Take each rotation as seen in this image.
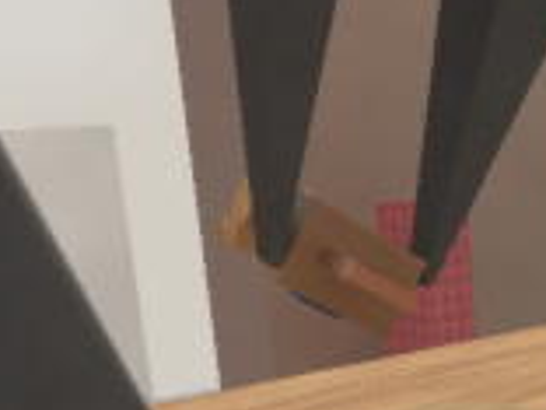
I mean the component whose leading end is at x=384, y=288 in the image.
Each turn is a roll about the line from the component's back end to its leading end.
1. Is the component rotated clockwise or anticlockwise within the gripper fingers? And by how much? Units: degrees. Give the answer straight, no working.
19 degrees clockwise
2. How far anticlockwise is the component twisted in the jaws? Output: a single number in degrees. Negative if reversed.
-19
